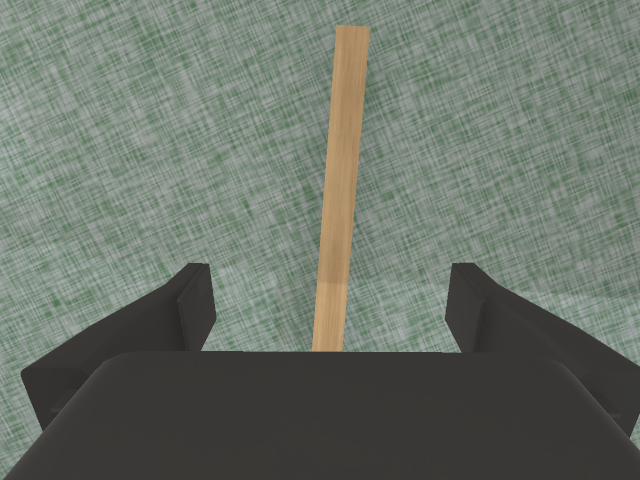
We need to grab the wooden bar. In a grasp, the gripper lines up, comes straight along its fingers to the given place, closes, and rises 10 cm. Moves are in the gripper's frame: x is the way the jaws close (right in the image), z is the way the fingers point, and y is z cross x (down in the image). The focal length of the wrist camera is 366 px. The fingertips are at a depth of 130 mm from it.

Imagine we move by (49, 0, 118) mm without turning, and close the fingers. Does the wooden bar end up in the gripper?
No

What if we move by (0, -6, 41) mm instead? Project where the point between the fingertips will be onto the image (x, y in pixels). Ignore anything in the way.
(329, 235)

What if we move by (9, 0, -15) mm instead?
(357, 315)

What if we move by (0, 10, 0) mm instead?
(329, 315)

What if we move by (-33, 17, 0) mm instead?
(243, 331)
